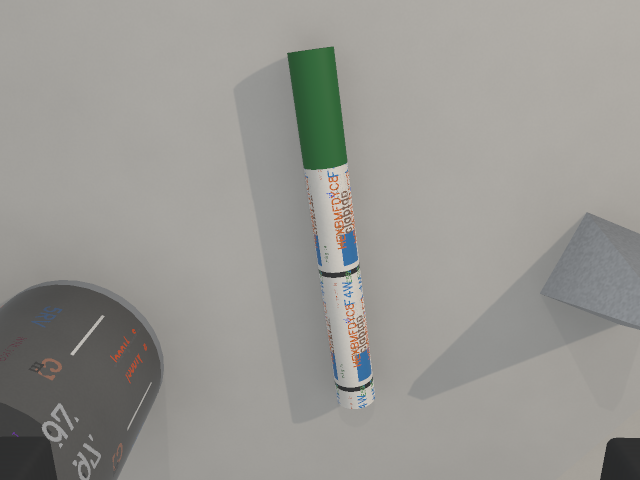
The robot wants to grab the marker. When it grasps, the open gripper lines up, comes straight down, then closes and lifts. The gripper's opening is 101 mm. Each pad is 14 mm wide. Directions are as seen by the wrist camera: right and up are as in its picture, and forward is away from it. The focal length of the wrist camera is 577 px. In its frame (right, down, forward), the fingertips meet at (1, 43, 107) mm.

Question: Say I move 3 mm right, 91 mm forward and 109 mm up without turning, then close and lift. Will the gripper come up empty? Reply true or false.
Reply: false

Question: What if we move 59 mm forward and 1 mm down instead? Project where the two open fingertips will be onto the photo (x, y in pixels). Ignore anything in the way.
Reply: (150, 395) and (500, 395)

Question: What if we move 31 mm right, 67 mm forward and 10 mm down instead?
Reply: (259, 416) and (594, 417)
